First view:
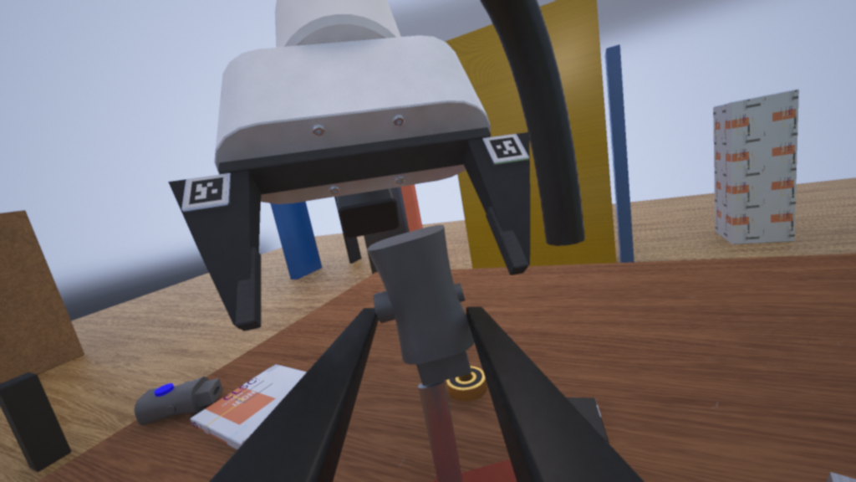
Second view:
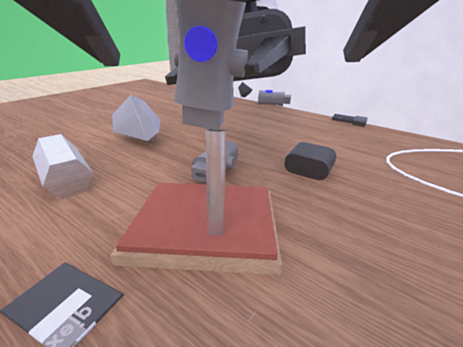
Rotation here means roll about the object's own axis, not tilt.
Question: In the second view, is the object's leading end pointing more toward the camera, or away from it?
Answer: Away
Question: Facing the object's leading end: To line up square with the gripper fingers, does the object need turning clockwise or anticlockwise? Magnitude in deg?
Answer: Clockwise, 1°
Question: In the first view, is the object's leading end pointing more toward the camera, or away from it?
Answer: Away
